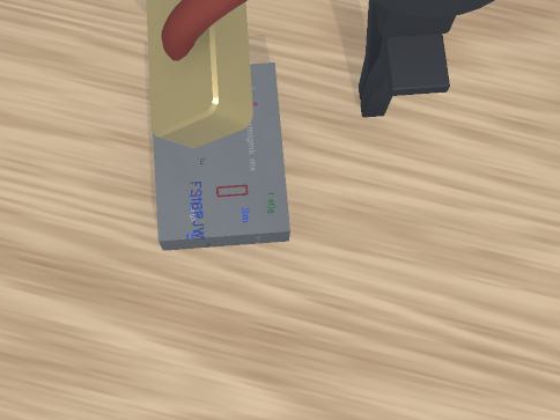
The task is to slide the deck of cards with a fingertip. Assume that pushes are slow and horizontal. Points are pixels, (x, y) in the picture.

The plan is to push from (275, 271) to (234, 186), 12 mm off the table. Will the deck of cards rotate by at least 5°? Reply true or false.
false
